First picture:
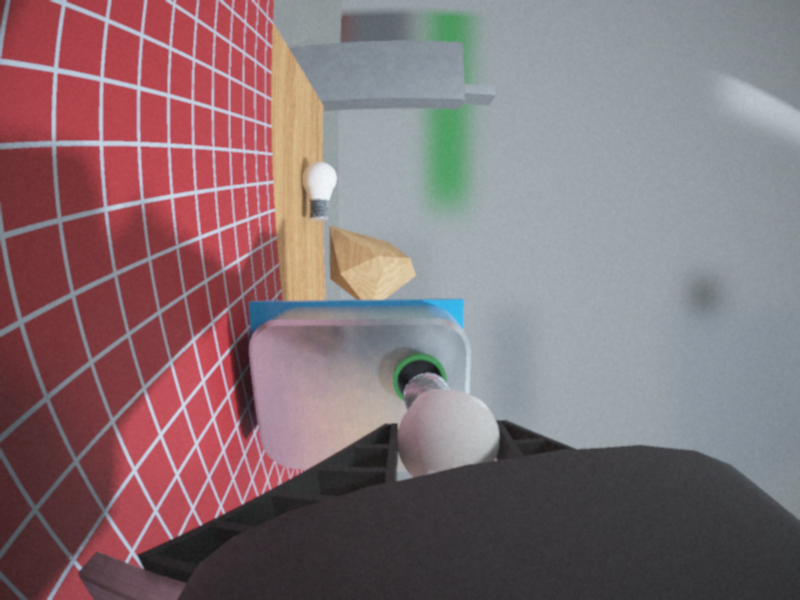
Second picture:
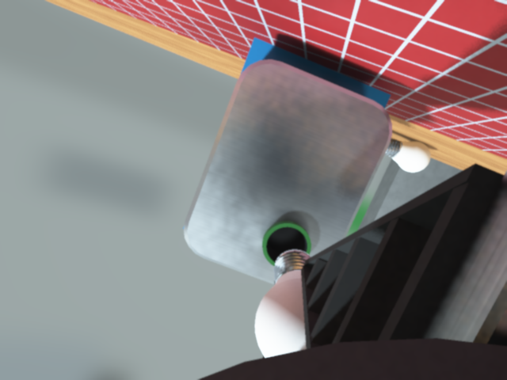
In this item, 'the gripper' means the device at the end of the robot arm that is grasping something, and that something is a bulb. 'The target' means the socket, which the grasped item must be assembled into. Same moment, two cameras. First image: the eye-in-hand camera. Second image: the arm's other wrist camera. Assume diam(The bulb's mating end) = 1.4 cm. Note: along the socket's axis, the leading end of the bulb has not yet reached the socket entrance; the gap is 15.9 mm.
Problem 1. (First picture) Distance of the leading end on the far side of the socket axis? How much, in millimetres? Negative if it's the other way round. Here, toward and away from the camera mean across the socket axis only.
-1
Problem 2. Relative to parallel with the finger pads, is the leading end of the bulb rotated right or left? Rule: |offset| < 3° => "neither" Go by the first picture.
Left
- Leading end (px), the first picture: (426, 394)
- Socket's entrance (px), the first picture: (419, 381)
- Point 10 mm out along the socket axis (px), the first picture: (421, 391)
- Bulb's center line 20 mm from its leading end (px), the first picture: (439, 423)
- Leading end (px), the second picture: (294, 267)
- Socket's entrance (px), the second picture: (286, 246)
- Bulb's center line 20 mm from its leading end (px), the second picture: (299, 303)
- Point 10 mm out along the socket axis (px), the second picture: (289, 256)
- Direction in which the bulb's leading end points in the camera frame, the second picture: [0.05, -0.28, 0.96]
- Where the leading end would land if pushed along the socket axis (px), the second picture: (289, 250)
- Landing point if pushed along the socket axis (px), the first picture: (422, 376)
